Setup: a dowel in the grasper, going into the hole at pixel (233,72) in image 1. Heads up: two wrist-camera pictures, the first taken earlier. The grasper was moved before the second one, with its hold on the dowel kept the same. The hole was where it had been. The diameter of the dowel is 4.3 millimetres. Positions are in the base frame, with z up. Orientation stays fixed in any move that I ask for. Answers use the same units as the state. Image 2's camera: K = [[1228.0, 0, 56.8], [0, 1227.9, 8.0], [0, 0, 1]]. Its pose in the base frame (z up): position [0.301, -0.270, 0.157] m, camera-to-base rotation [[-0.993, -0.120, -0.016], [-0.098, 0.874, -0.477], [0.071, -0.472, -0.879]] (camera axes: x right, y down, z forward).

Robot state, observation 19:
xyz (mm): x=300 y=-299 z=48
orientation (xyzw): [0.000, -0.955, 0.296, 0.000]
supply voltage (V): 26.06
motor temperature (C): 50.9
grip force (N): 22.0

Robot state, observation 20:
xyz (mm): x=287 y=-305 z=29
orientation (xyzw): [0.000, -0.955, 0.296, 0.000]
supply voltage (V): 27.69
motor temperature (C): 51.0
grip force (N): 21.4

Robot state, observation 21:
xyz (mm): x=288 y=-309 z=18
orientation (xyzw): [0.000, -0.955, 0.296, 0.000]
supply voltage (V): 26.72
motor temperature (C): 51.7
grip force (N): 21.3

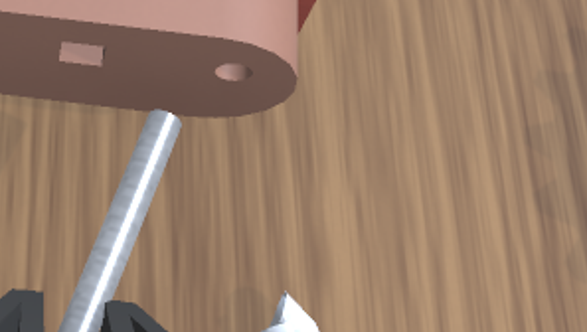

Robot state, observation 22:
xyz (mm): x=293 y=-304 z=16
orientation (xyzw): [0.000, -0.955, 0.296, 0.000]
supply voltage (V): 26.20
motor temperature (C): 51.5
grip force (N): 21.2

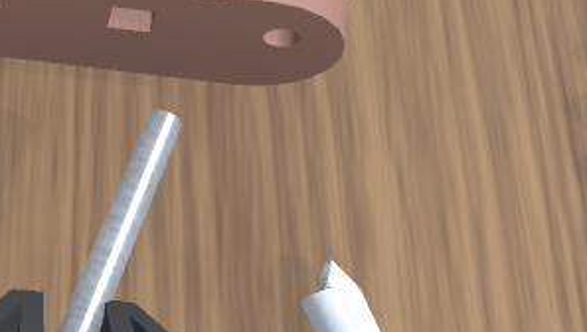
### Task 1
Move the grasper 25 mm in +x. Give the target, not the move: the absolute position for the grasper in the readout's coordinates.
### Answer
x=318 y=-304 z=16
